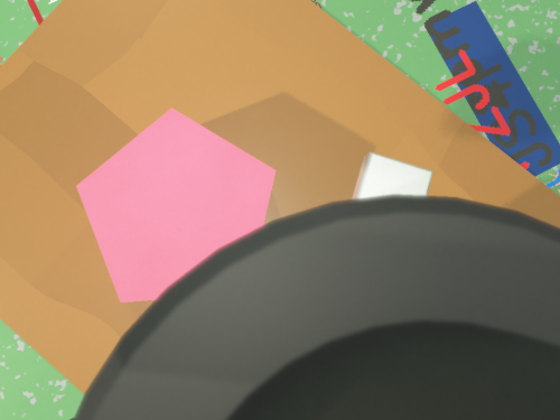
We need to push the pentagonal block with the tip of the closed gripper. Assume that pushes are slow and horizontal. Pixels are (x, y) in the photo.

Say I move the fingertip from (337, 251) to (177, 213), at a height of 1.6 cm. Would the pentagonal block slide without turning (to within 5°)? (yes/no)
yes
